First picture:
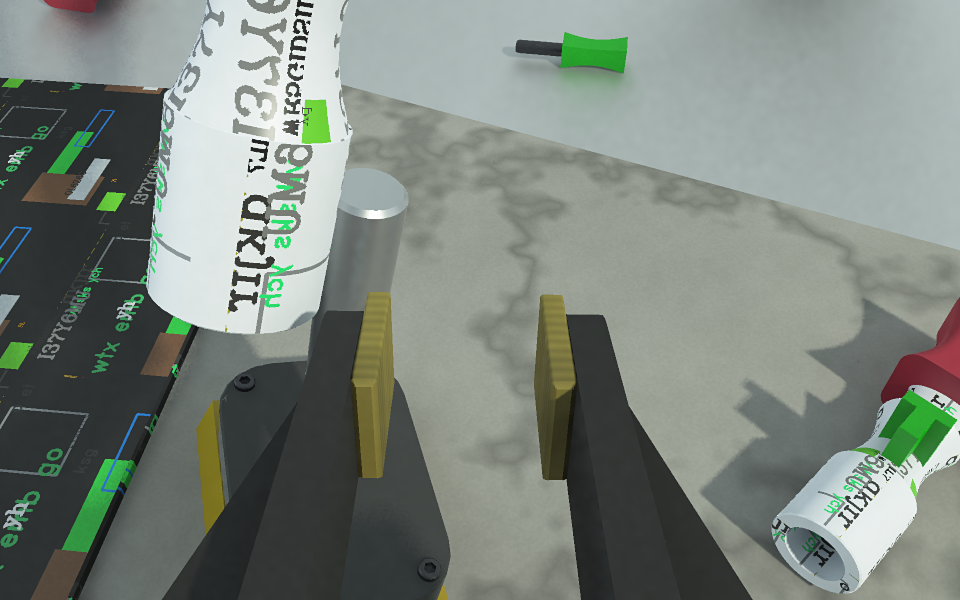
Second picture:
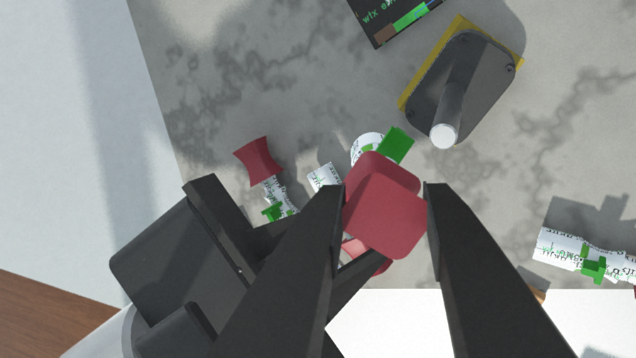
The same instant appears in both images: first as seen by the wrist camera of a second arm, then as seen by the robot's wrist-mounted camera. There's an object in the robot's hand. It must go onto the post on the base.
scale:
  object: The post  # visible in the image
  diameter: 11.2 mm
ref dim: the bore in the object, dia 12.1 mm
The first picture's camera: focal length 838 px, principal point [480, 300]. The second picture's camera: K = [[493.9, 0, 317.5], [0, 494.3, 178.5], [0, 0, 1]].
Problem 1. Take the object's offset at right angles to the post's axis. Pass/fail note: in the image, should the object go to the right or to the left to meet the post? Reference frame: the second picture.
To the right

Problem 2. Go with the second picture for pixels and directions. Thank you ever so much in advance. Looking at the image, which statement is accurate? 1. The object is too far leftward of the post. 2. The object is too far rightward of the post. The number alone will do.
1

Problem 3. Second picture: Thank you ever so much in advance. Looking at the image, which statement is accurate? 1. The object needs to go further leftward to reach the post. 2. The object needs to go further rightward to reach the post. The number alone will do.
2

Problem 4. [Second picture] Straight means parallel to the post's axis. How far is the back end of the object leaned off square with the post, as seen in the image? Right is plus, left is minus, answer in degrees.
11°

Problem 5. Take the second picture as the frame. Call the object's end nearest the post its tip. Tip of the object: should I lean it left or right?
Right.

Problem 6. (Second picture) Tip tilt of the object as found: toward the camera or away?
As found, the tip is tilted 13° away from the camera.

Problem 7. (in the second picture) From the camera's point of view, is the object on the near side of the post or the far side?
The far side.

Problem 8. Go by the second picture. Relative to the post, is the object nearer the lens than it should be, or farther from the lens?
Farther

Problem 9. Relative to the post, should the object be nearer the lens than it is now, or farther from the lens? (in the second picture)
Nearer
